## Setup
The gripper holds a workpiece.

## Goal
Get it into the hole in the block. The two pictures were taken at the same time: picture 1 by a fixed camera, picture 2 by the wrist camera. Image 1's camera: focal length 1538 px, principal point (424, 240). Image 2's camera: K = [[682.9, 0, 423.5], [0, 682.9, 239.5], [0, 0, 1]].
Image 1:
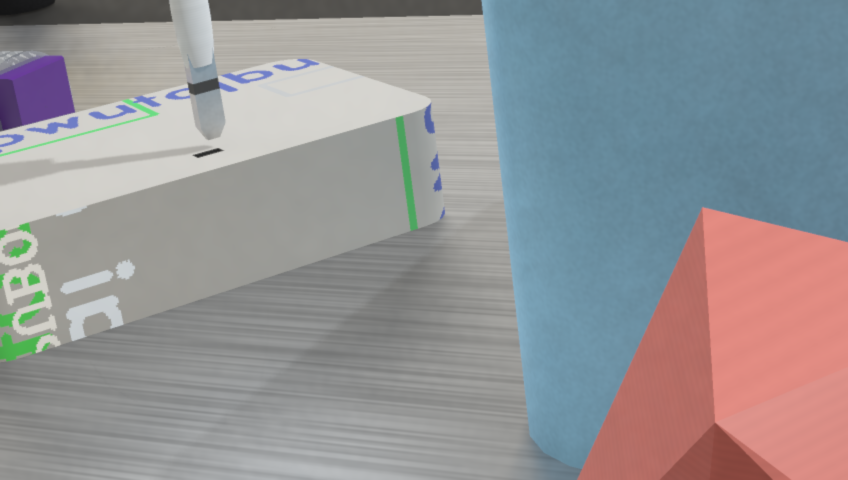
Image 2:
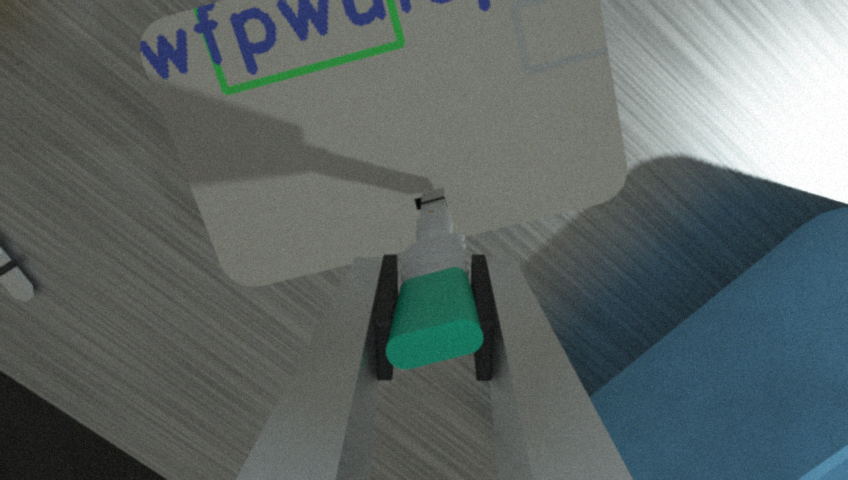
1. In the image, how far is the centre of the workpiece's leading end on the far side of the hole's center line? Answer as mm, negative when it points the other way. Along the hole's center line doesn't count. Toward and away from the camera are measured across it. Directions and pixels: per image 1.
+2.9
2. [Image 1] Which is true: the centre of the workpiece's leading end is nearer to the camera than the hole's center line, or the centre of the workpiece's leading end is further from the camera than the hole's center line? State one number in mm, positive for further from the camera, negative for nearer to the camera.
+2.9
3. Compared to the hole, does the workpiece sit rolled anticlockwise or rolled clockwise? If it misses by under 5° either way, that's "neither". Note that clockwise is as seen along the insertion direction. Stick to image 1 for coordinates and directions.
neither
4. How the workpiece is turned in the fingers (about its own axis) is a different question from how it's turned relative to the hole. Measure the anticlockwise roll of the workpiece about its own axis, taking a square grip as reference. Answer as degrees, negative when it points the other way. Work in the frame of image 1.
+16
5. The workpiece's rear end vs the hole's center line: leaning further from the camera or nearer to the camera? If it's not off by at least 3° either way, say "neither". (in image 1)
neither
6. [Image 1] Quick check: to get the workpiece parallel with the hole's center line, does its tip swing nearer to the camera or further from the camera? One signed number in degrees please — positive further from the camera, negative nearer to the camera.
-1
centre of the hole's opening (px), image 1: (208, 152)
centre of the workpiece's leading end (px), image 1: (213, 138)
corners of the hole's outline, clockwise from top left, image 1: (191, 155), (218, 147), (224, 150), (197, 158)
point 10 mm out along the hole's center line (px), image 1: (198, 101)
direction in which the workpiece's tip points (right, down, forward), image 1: [0.12, 0.92, 0.36]
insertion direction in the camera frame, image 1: [0.12, 0.93, 0.35]
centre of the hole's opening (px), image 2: (426, 201)
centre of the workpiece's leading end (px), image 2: (434, 192)
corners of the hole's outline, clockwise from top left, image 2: (414, 198), (436, 193), (439, 204), (417, 210)
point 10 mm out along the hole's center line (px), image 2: (426, 214)
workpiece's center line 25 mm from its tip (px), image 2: (434, 228)
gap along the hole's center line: 1.9 mm
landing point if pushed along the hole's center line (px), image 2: (434, 190)
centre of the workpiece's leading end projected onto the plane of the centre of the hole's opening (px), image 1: (214, 147)
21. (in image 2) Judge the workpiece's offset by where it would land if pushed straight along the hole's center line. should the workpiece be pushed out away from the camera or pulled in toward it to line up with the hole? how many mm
pushed out away from the camera, 2.8 mm
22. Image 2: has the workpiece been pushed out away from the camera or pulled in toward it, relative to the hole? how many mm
pulled in toward the camera, 2.8 mm
